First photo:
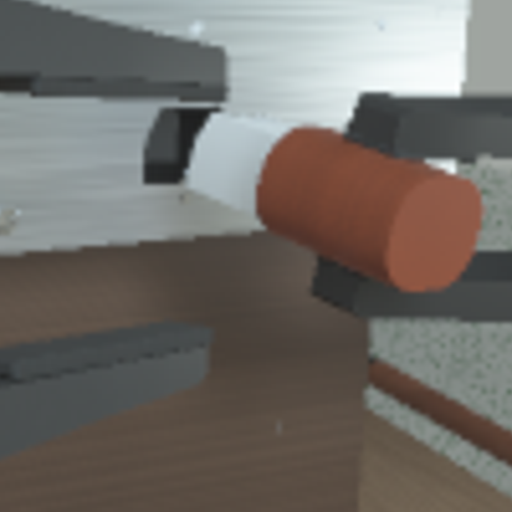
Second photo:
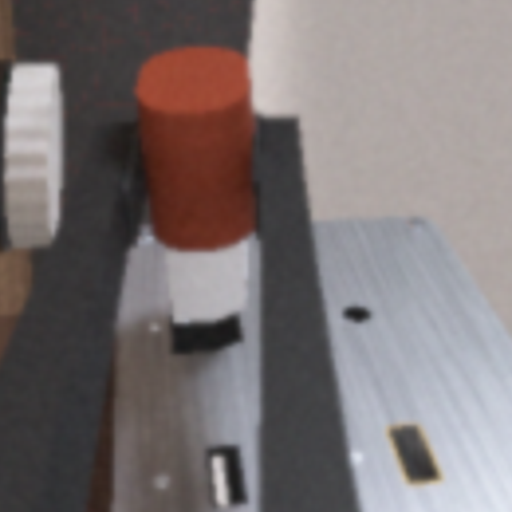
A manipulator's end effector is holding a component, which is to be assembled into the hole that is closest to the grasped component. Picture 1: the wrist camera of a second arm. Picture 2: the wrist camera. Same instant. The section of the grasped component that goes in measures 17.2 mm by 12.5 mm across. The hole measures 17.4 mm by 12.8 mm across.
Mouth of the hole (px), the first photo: (188, 145)
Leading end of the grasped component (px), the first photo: (229, 149)
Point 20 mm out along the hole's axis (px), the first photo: (258, 168)
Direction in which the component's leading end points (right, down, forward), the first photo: [-0.65, -0.25, 0.72]
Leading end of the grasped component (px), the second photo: (212, 287)
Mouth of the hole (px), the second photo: (205, 324)
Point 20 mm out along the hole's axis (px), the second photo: (209, 227)
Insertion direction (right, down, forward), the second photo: [-0.09, 0.95, 0.30]
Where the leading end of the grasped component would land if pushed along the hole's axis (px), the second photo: (210, 330)
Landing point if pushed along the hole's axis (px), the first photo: (198, 139)
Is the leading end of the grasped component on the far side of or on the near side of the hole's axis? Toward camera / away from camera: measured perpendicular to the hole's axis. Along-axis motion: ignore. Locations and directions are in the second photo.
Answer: Near side
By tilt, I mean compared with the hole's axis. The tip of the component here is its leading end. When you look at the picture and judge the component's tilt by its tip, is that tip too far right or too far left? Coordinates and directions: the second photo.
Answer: The tip is too far right.
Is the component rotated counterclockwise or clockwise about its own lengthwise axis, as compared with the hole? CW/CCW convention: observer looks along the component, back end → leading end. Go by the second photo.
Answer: Clockwise
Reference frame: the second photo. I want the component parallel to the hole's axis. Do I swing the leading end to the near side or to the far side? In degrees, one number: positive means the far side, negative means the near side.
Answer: -10.7
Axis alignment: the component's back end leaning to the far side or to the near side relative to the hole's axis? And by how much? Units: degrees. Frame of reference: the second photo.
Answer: 10.7° to the near side
